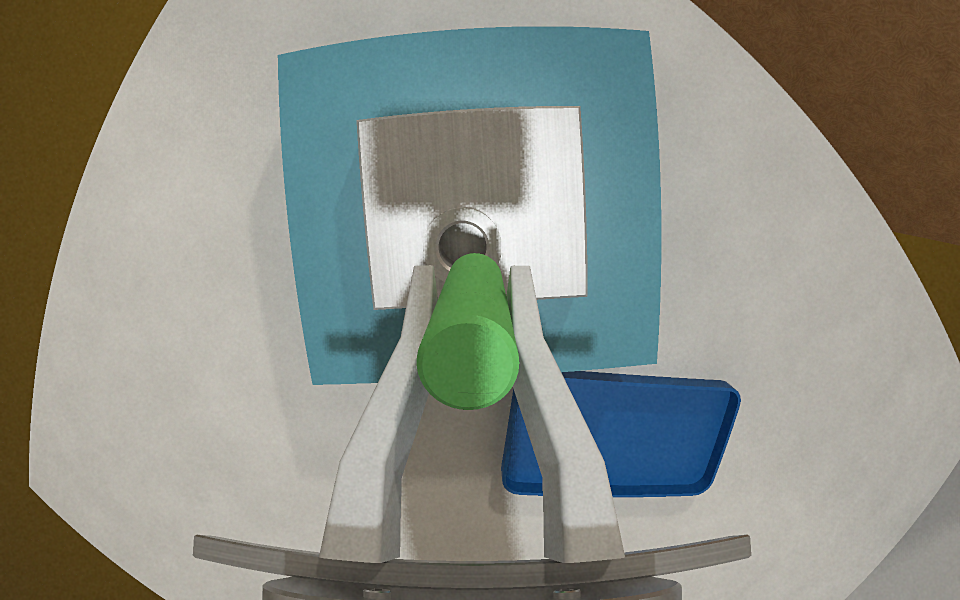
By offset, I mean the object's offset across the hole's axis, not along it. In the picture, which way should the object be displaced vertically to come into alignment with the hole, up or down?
Up
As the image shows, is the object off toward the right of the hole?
Yes
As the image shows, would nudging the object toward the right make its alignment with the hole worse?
Yes
